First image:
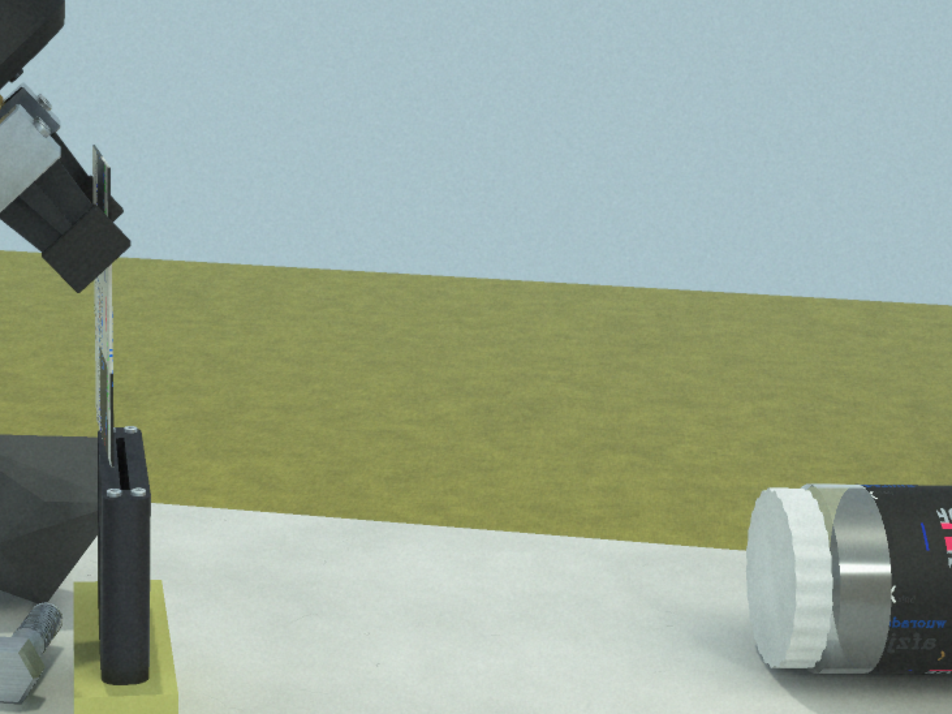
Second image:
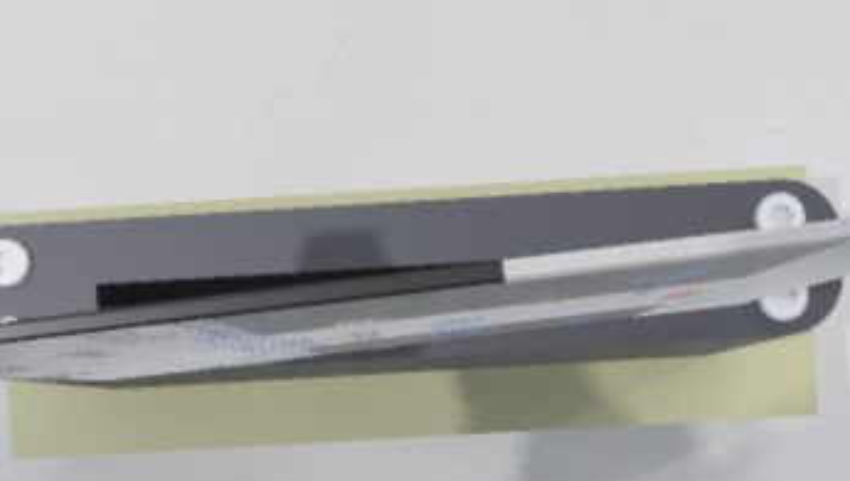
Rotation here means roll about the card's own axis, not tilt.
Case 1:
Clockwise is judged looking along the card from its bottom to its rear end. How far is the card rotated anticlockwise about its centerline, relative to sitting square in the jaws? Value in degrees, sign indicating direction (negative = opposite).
-3
